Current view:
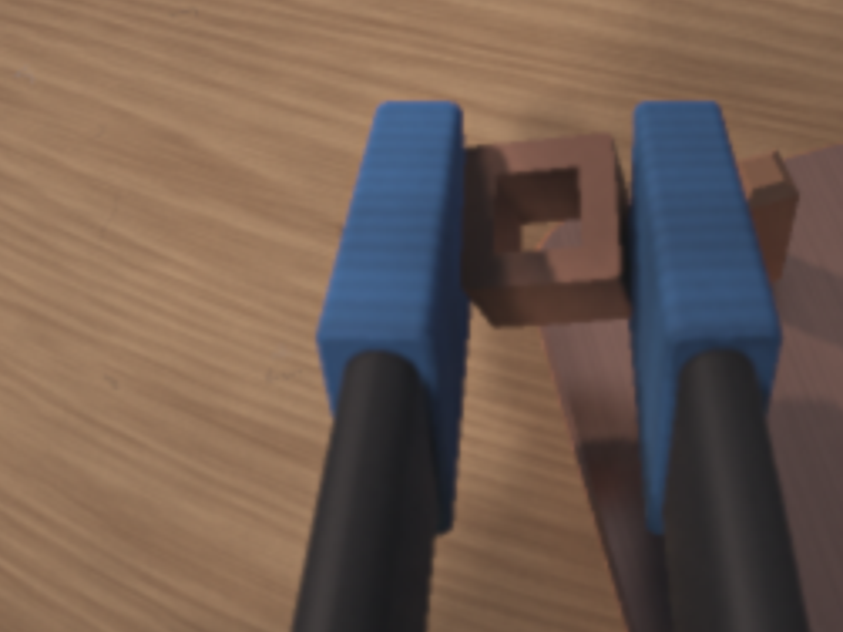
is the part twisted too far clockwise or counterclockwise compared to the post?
clockwise
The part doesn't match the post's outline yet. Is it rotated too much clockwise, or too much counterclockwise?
It's rotated too much clockwise.
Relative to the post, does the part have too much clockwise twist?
Yes.
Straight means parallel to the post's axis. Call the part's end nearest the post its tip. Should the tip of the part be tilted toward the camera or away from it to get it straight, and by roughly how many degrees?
Toward the camera, 11°
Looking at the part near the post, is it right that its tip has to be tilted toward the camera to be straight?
Yes
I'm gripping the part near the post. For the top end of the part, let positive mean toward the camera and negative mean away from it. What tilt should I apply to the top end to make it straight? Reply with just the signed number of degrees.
-11
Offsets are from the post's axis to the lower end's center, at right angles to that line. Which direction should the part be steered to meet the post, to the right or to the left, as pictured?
It should be steered to the right.
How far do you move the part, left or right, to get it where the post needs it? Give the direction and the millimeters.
21.2 mm right
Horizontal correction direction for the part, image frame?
right
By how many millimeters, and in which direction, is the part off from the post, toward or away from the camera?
13.3 mm toward the camera
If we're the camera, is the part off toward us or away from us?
toward us
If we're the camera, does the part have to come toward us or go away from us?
away from us
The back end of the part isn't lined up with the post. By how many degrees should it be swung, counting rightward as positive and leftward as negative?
+6°
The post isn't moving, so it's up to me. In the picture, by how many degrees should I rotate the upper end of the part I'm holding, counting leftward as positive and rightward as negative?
-6°
